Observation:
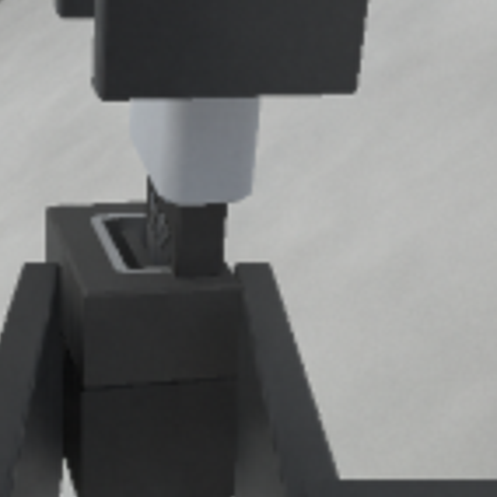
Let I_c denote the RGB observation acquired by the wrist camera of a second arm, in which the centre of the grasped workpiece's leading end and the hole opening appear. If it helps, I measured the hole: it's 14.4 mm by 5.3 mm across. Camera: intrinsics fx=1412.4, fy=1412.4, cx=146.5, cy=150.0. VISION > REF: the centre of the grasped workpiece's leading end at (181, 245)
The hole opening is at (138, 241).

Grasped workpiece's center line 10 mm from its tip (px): (188, 154)
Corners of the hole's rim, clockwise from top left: (100, 218), (148, 216), (179, 267), (127, 270)
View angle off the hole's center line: 69°
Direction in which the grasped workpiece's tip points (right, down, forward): [-0.06, 0.91, 0.40]
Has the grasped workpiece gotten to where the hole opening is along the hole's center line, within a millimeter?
Yes
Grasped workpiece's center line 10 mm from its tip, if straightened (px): (185, 150)
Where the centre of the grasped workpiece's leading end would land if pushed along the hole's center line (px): (181, 253)
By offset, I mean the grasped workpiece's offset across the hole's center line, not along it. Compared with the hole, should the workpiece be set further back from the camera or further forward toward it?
Further back
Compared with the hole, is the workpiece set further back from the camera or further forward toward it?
Further forward
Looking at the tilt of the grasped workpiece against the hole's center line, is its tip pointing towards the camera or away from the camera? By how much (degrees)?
6° away
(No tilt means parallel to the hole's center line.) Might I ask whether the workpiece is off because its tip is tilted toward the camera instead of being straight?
No
